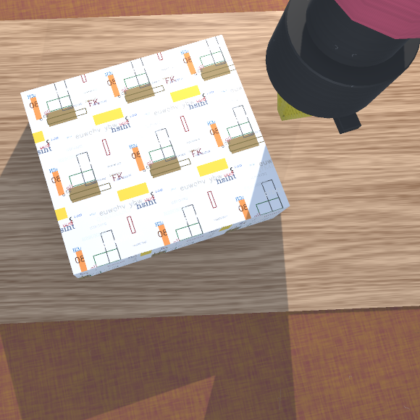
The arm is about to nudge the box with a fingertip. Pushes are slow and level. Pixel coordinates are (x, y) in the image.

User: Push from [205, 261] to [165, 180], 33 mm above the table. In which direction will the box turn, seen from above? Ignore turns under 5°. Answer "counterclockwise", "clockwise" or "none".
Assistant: none
